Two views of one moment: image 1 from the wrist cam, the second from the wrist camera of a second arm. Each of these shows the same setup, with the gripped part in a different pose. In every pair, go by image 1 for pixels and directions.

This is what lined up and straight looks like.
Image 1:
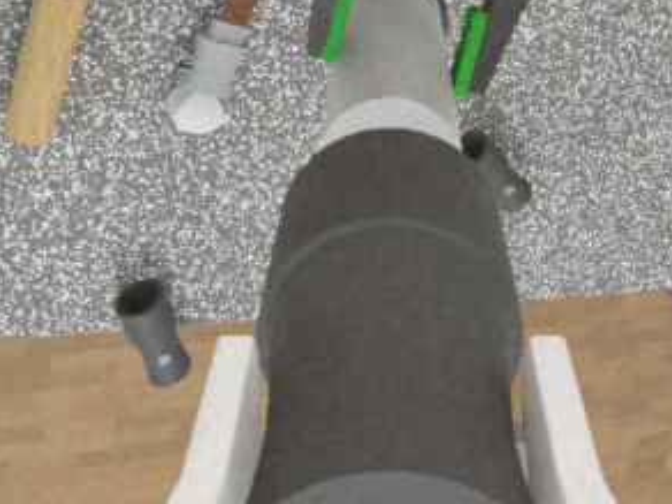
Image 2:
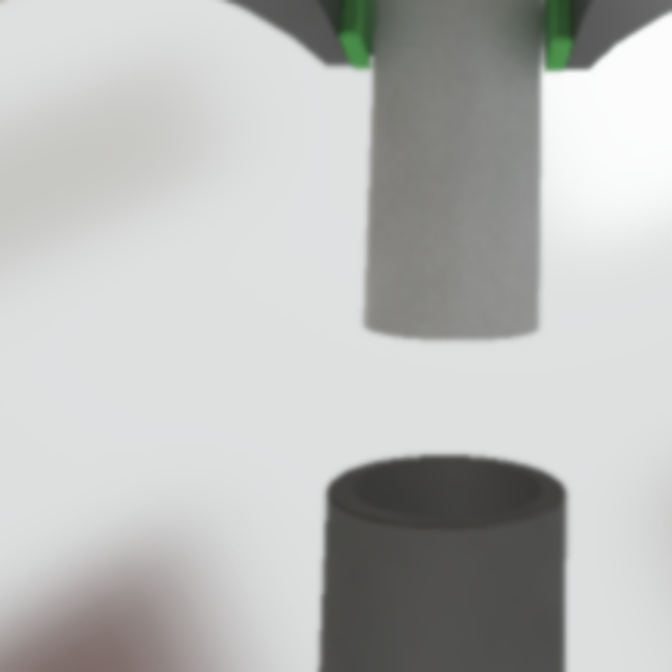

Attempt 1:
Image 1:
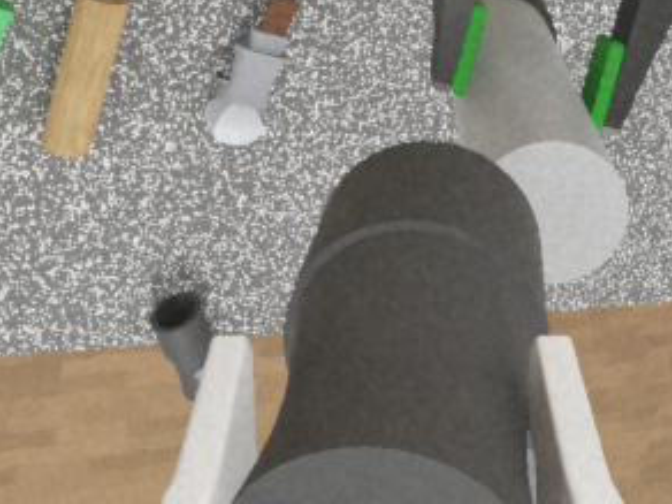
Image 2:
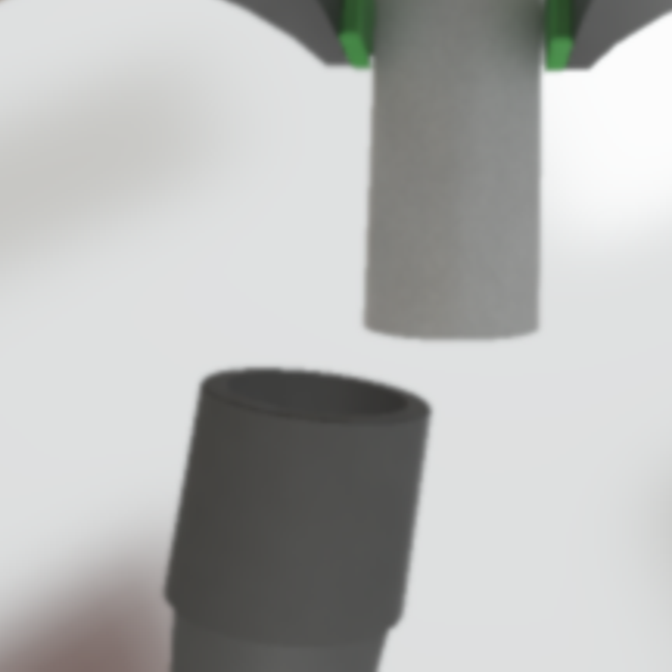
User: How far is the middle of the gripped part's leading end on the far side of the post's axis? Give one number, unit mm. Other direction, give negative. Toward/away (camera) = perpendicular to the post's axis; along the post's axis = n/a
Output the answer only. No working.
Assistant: -3.3

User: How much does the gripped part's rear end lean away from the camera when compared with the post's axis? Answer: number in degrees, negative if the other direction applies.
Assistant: -4
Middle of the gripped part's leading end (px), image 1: [429, 245]
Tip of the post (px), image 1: [550, 214]

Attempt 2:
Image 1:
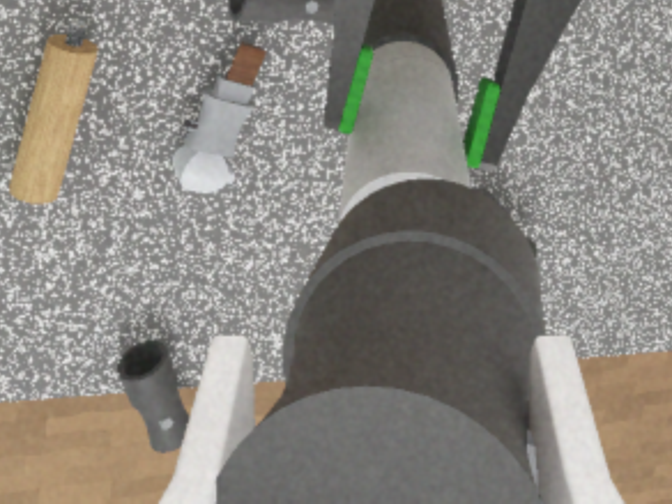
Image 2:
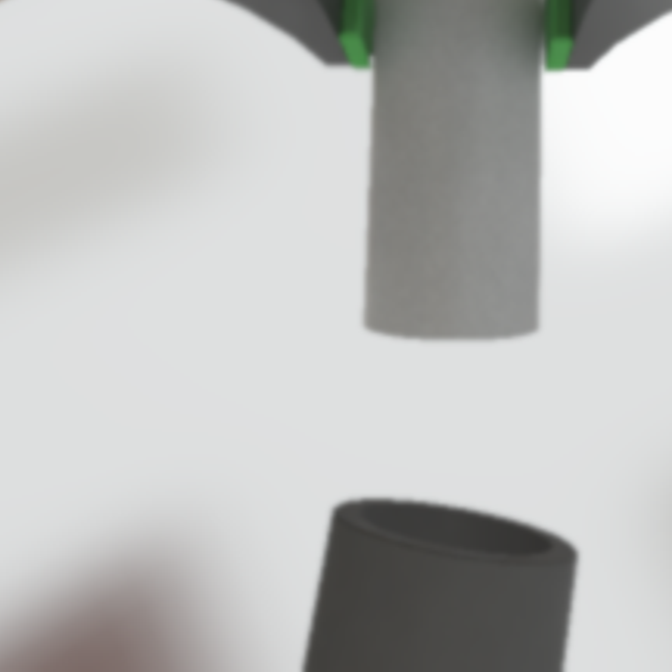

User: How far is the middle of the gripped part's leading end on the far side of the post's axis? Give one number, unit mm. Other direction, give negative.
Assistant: -3.6

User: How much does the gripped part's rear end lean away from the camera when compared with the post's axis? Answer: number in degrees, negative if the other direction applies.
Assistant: -10
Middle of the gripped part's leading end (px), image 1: [429, 288]
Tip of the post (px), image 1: [408, 239]
